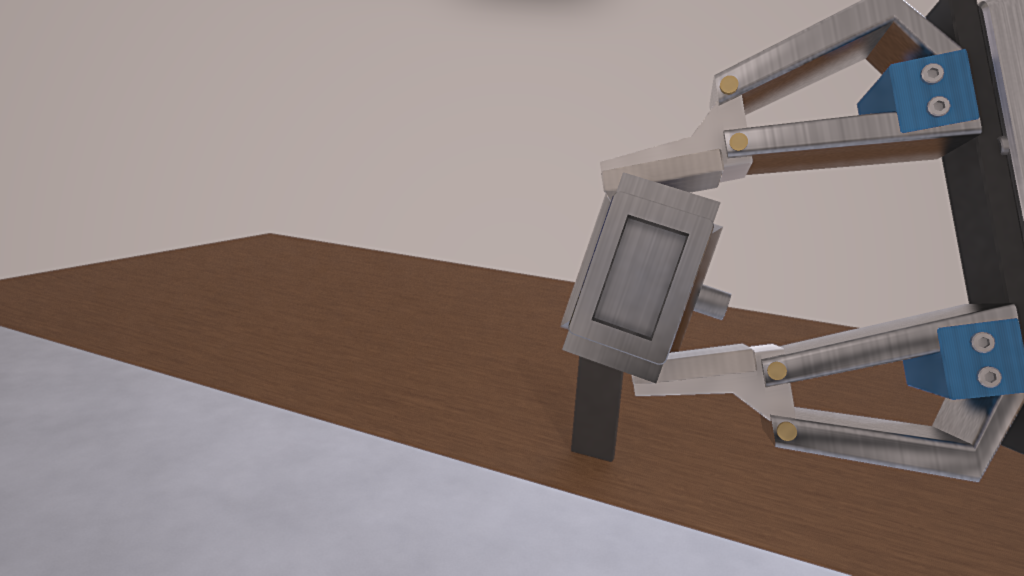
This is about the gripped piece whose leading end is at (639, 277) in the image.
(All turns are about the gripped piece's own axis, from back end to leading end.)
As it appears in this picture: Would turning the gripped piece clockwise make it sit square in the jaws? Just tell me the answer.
No
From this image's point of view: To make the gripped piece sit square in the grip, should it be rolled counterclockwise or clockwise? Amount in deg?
Counterclockwise, 28°
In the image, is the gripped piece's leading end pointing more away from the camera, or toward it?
Toward
